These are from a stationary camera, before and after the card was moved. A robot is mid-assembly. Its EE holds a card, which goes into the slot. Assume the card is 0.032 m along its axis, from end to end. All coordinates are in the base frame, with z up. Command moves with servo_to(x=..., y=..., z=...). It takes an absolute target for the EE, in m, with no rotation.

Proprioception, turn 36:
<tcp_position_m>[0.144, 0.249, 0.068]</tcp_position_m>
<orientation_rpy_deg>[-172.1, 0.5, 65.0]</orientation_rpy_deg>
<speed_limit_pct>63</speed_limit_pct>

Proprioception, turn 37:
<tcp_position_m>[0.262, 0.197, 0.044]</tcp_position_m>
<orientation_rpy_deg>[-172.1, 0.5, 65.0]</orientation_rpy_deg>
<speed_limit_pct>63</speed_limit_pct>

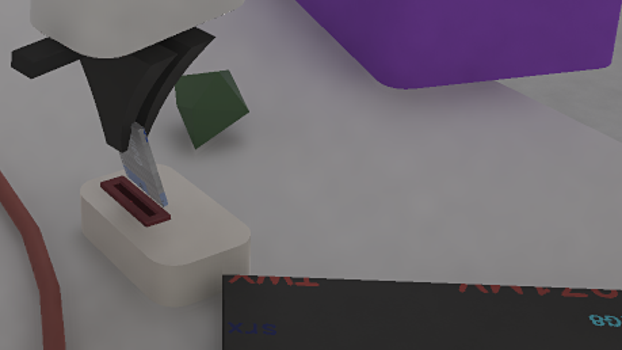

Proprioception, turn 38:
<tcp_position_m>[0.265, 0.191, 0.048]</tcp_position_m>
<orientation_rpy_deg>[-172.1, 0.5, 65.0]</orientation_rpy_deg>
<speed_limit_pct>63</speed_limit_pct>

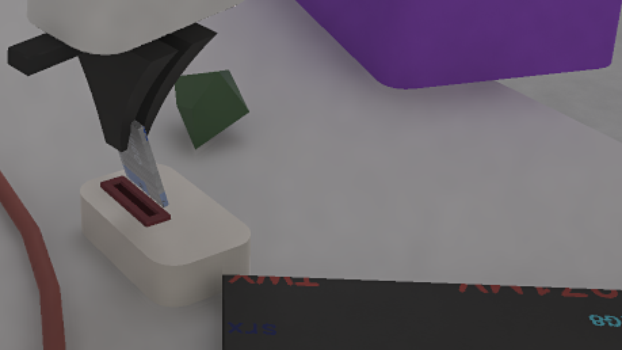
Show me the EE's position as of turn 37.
[0.262, 0.197, 0.044]
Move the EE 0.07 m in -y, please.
servo_to(x=0.265, y=0.121, z=0.048)
